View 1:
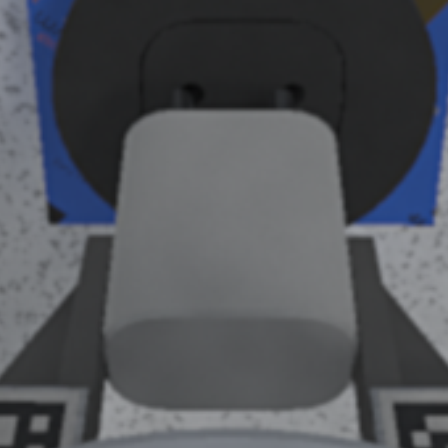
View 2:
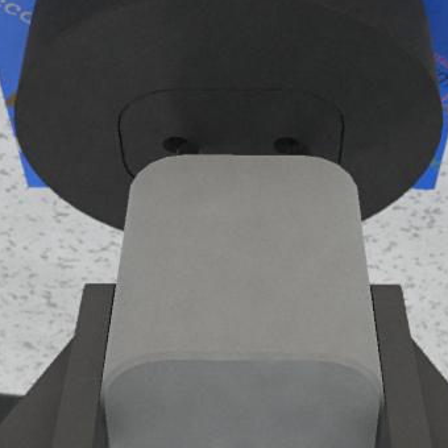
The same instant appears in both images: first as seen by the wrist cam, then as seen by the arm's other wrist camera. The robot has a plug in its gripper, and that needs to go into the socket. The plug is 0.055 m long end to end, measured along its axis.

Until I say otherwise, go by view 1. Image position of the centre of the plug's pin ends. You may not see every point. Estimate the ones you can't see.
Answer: (230, 95)

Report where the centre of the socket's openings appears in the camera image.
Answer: (242, 94)

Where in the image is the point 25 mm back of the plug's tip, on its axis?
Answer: (230, 200)

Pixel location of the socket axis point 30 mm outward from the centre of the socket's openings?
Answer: (244, 187)

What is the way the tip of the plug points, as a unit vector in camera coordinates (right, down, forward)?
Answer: [0.00, -0.64, 0.77]

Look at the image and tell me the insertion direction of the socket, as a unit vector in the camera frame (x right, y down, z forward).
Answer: [0.00, -0.43, 0.90]

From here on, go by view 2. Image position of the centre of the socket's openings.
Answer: (231, 145)

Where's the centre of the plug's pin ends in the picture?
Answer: (244, 151)

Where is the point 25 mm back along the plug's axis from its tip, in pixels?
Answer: (243, 256)

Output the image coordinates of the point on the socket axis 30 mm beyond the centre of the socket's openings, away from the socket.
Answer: (229, 303)

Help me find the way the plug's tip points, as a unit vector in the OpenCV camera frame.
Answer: [0.00, -0.55, 0.83]

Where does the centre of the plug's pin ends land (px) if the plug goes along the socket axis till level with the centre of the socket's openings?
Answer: (244, 146)

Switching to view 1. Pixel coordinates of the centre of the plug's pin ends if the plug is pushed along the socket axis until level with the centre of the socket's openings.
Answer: (230, 92)

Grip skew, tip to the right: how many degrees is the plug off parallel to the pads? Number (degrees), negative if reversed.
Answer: -0.2

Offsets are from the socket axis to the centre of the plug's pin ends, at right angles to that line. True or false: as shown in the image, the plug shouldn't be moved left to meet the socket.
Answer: True

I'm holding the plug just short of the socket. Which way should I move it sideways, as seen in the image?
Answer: Right.

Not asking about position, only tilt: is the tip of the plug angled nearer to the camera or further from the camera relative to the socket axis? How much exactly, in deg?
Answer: 14.7 degrees nearer

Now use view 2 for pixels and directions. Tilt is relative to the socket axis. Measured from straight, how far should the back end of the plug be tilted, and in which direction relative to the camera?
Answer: 14.7°, away from the camera

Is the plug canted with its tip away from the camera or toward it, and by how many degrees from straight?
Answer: Tip away from the camera, 14.7°
